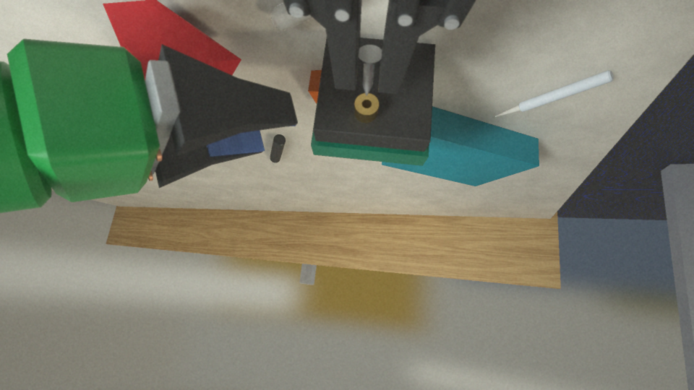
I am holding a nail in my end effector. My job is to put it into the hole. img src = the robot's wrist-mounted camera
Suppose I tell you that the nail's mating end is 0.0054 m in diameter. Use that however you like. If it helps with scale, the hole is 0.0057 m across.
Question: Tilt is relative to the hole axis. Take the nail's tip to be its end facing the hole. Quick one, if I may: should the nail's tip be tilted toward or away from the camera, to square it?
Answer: Away

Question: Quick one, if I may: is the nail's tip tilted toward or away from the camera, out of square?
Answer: Toward

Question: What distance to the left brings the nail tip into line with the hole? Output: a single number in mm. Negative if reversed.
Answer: -0.6

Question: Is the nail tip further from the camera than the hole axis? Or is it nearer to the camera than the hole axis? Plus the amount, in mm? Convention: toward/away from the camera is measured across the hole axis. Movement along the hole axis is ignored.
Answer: nearer, 2.1 mm

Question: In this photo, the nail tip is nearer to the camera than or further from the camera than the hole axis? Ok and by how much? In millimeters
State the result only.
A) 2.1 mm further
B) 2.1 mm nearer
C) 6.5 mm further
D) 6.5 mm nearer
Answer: B

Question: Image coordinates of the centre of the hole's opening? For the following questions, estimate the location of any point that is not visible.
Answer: [366, 103]

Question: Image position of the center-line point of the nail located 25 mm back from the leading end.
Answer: [369, 57]

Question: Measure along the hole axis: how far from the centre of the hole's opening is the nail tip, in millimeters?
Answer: 12.8 mm

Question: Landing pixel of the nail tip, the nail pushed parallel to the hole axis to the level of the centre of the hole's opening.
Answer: [365, 107]
